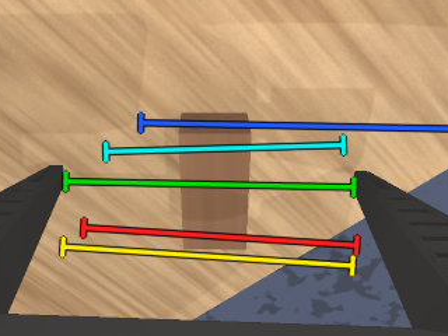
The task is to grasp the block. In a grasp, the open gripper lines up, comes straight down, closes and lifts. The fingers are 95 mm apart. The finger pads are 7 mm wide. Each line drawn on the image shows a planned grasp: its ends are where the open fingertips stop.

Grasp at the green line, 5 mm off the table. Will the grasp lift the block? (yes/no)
yes
